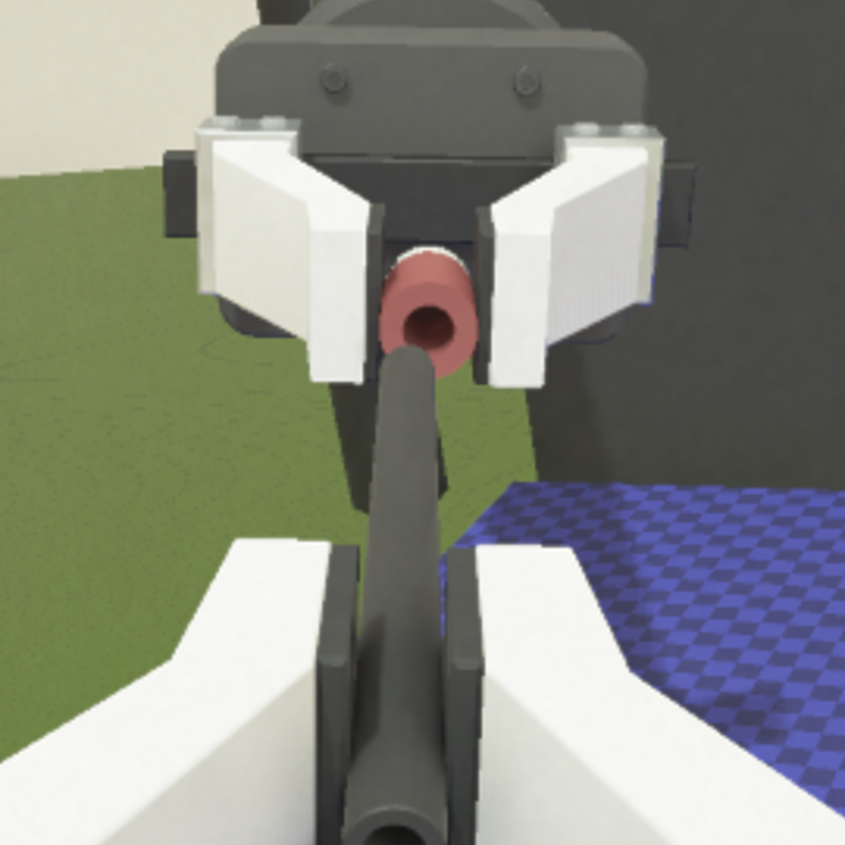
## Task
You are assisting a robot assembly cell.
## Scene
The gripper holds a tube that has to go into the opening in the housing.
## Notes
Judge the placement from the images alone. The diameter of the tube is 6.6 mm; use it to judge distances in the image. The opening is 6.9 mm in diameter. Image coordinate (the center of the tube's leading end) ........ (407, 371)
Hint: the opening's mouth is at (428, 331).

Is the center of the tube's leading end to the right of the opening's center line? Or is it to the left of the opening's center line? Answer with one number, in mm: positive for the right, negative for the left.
-3
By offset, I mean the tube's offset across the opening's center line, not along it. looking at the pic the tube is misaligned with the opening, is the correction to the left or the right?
to the right
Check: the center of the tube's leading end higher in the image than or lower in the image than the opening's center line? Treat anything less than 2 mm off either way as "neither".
neither
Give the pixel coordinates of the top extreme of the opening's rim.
(429, 304)
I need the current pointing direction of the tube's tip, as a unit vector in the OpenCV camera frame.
[0.03, -0.41, 0.91]
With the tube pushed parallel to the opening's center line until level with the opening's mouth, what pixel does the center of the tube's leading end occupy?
(408, 332)
